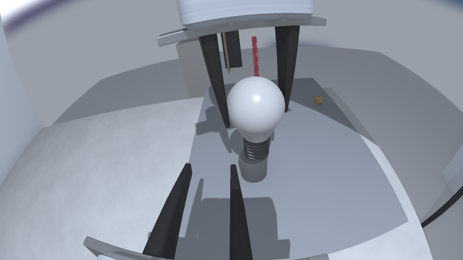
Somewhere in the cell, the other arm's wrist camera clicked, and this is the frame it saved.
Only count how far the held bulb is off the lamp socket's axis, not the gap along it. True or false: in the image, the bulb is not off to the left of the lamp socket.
True

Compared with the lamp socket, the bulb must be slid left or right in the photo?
Left

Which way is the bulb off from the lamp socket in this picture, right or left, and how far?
Right, 4.1 mm
